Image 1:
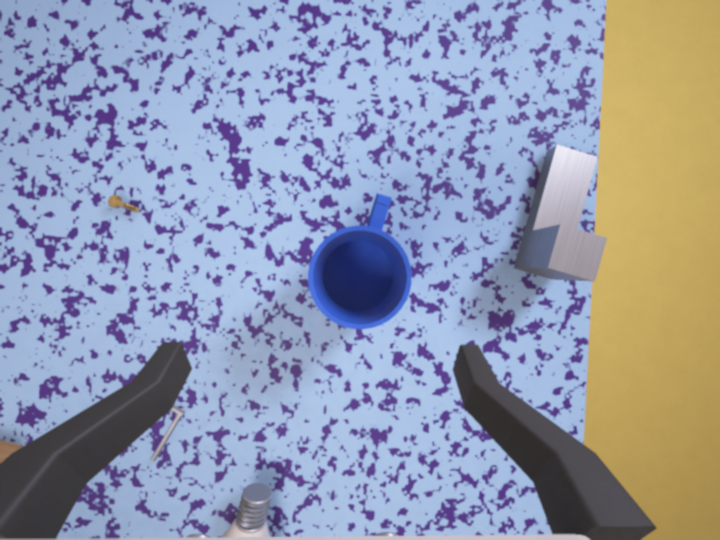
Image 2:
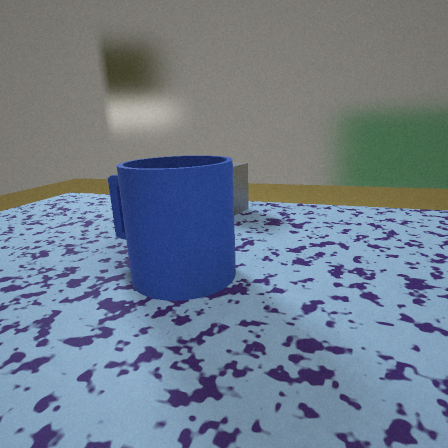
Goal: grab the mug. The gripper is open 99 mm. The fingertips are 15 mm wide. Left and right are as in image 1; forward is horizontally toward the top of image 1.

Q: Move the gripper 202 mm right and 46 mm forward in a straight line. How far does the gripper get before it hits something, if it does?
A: All the way
